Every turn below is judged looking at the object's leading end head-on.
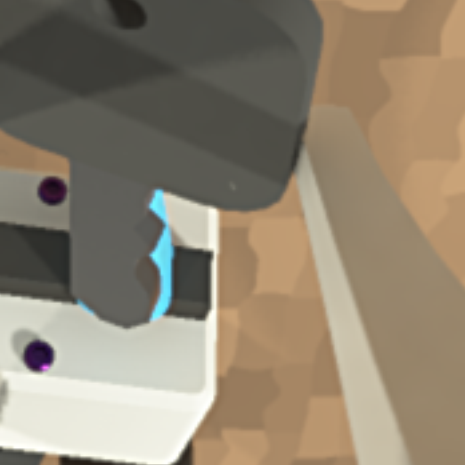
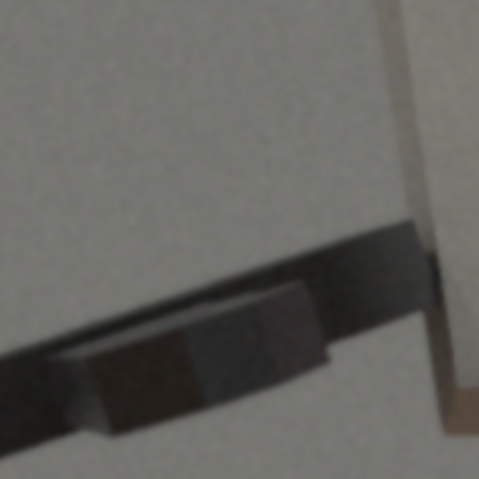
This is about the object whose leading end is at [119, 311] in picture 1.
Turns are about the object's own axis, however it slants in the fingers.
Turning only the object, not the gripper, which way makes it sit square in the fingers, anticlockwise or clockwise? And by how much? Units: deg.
19° clockwise
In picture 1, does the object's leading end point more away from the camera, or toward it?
Away
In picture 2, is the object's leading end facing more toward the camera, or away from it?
Toward
